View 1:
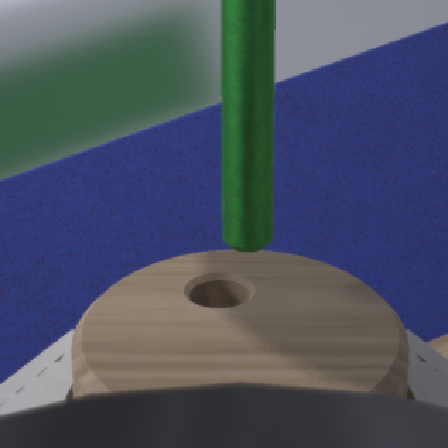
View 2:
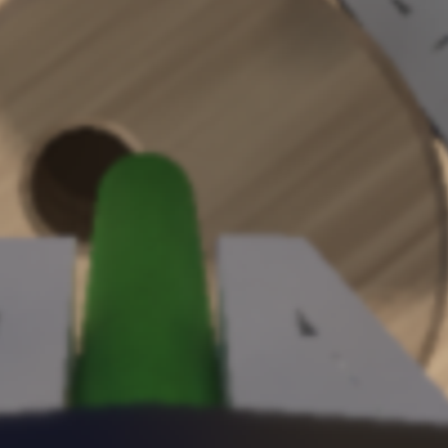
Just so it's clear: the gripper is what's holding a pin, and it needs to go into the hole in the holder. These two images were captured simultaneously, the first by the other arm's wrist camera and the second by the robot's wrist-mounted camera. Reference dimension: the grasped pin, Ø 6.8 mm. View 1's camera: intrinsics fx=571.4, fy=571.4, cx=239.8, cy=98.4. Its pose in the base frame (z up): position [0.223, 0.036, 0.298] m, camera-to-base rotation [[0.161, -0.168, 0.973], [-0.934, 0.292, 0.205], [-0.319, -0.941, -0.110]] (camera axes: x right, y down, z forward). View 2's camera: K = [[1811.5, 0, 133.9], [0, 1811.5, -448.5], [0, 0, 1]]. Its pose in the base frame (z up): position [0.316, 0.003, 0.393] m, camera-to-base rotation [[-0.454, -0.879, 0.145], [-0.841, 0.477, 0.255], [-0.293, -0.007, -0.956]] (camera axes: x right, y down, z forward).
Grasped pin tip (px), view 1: (247, 244)
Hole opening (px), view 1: (219, 289)
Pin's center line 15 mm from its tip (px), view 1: (247, 135)
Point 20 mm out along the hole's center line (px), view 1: (218, 150)
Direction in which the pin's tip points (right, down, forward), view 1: [0.00, 0.99, 0.17]
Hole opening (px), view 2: (86, 186)
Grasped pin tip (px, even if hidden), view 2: (146, 199)
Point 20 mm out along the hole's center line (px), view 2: (76, 245)
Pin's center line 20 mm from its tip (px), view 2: (146, 264)
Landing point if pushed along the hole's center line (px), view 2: (146, 179)
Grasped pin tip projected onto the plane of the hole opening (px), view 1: (247, 297)
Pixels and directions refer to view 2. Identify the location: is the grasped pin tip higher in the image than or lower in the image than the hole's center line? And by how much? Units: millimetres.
0.5 mm higher
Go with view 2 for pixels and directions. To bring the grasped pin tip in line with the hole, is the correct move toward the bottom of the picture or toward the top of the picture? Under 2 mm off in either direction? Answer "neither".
neither
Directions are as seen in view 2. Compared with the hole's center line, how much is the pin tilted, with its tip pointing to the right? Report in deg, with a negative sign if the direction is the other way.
0
